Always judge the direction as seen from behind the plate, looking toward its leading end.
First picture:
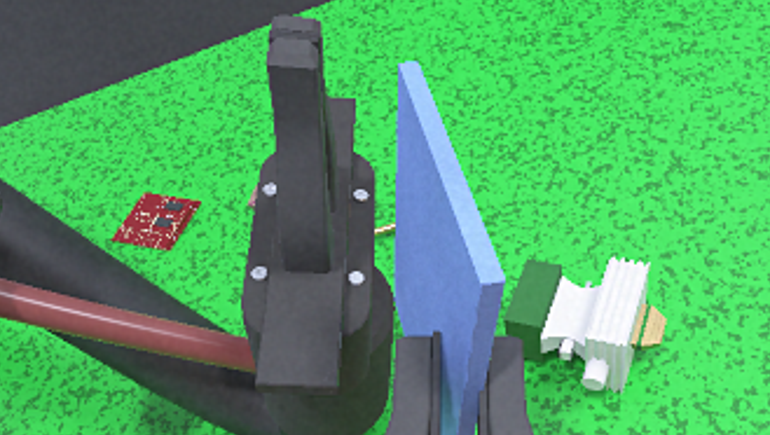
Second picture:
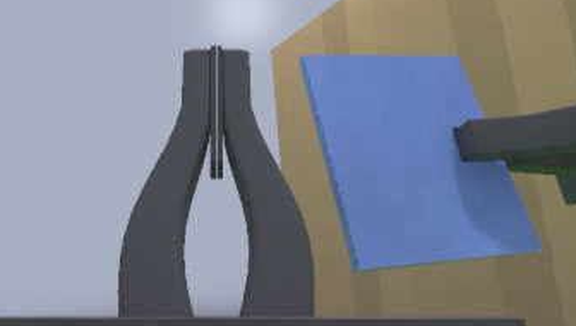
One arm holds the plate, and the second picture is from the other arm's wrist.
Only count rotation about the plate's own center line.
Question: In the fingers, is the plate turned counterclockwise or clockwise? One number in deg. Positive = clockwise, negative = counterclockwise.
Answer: 5
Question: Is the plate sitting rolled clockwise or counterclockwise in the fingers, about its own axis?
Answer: clockwise
